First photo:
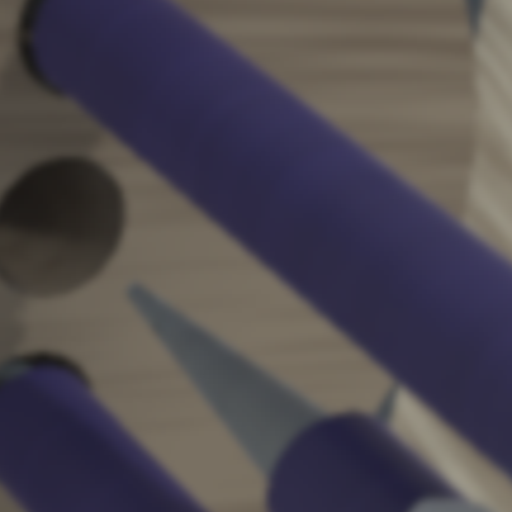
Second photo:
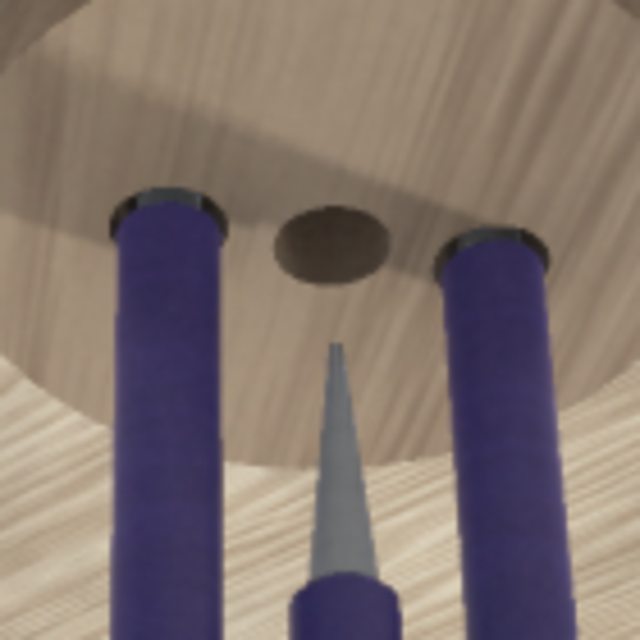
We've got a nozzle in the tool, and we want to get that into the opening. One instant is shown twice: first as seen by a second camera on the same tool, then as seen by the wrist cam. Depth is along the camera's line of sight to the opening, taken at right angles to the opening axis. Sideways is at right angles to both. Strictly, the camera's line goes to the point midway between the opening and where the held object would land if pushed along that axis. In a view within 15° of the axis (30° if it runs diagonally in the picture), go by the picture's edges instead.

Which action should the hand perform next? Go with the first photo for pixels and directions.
It's lined up and straight, so guide it straight in.
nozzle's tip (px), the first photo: (134, 291)
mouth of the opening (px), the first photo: (57, 228)
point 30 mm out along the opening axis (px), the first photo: (278, 436)
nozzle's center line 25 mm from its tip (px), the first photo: (329, 476)
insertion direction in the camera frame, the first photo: [-0.48, -0.50, 0.72]
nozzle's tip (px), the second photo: (335, 346)
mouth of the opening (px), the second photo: (332, 247)
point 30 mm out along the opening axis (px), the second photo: (343, 543)
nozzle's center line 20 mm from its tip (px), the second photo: (342, 548)
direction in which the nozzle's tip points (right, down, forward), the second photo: [0.00, -0.89, 0.46]
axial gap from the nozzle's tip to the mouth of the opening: 10.1 mm
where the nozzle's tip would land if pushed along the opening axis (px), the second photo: (332, 251)
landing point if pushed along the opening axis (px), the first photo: (64, 225)
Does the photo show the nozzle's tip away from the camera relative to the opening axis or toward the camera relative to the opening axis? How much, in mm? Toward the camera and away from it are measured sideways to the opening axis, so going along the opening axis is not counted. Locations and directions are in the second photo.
away, 0.5 mm
